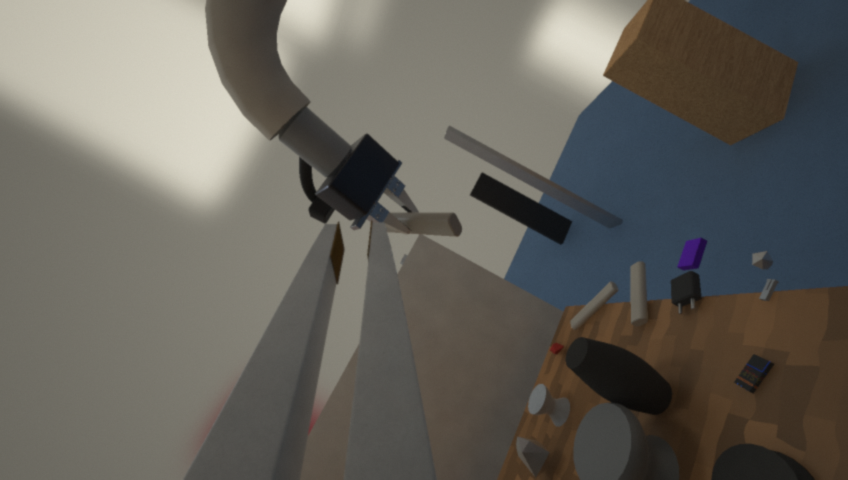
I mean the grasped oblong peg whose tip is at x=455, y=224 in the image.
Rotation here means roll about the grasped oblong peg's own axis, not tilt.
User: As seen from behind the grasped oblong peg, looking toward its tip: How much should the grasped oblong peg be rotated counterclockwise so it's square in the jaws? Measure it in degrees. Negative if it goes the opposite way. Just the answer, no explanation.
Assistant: -12
